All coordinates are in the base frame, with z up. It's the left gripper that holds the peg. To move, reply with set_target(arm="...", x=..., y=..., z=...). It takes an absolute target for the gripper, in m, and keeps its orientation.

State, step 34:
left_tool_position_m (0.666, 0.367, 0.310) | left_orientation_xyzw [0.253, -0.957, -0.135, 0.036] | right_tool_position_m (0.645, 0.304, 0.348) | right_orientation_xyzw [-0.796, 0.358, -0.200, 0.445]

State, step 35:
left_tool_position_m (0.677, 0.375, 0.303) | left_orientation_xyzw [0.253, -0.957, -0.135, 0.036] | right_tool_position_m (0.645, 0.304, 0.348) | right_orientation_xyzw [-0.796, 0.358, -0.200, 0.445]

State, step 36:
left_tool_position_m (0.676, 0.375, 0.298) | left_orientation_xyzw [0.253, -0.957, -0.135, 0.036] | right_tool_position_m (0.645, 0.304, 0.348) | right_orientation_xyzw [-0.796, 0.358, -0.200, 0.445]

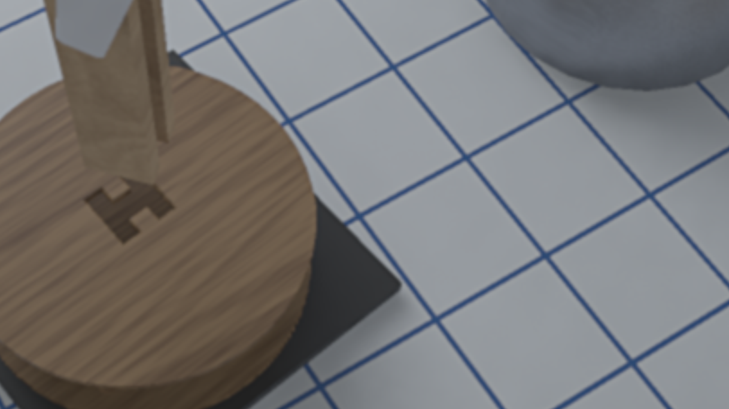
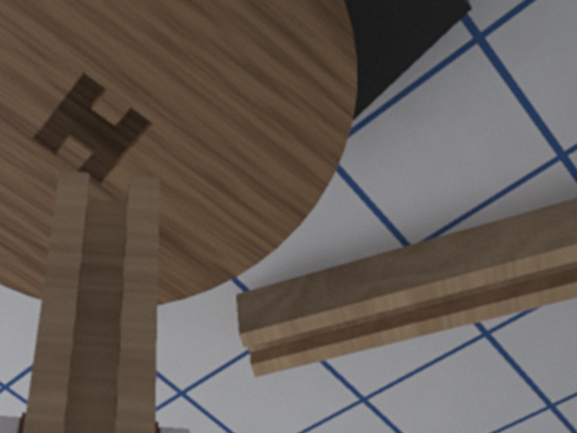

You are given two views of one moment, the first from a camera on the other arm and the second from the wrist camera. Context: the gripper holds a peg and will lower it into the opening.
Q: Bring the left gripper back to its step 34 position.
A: set_target(arm="left", x=0.666, y=0.367, z=0.310)
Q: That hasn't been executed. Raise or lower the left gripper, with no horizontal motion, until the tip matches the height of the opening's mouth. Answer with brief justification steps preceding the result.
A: Now at (0.676, 0.375, 0.298)
Move by (0.000, 0.000, -0.031)
x: 0.676 + 0.000 = 0.676
y: 0.375 + 0.000 = 0.375
z: 0.298 - 0.031 = 0.267
So: set_target(arm="left", x=0.676, y=0.375, z=0.267)
